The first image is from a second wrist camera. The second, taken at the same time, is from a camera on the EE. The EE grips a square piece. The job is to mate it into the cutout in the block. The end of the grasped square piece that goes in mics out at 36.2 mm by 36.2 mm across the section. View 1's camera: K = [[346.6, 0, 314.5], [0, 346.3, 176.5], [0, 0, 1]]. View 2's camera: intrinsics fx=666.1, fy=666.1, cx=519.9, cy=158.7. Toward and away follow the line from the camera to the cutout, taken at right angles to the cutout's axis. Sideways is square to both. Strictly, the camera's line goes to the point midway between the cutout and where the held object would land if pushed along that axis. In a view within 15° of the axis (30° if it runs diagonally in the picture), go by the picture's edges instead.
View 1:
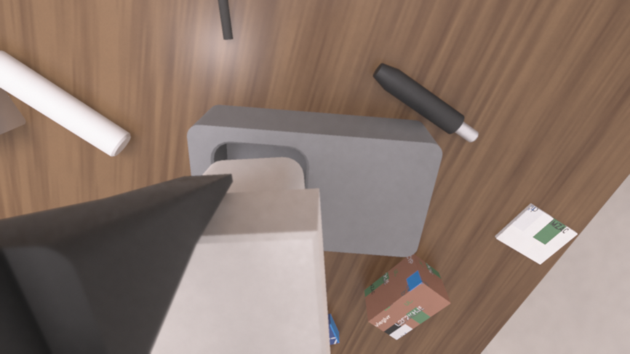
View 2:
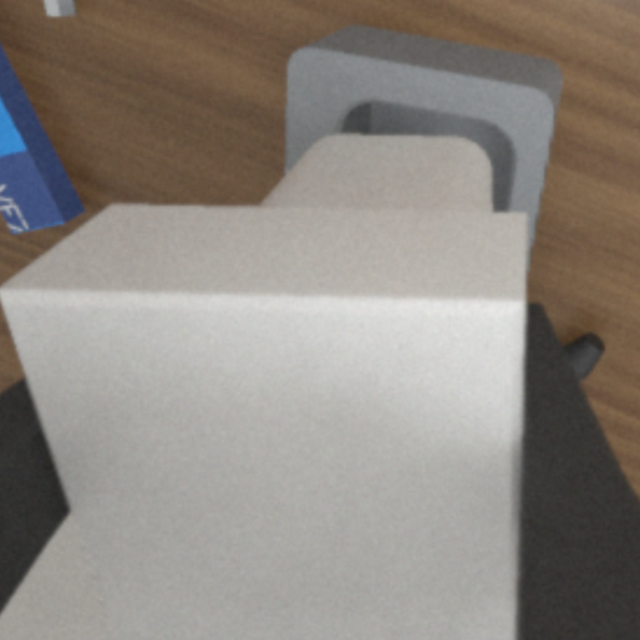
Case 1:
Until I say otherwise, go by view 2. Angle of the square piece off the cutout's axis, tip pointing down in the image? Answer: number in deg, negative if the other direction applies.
-1
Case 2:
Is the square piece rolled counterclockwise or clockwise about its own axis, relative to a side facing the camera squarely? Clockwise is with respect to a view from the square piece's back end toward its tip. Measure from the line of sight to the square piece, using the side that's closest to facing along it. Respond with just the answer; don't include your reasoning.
counterclockwise
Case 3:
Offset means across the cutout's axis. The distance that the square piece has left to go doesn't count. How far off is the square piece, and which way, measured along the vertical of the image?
1.1 mm toward the bottom
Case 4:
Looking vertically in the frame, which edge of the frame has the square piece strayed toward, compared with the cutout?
The bottom edge
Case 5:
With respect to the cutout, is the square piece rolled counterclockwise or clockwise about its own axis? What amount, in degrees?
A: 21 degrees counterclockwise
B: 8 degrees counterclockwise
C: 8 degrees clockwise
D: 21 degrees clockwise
B
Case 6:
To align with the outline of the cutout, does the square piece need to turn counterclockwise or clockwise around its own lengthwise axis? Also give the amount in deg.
clockwise, 8 degrees
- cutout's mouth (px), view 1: (260,187)
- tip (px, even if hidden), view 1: (259,202)
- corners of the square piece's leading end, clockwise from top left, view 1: (207,163), (299,158), (306,238), (222,241)
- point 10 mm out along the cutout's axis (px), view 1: (255,200)
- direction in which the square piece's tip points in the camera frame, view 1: [0.03, -0.38, 0.93]
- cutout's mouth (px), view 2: (420,194)
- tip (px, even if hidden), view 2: (402,218)
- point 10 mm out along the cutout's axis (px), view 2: (407,215)
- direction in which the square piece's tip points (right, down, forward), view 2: [0.03, -0.38, 0.93]
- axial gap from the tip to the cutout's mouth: 9.3 mm
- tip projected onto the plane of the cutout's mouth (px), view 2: (415,199)
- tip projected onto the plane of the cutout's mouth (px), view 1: (263,190)
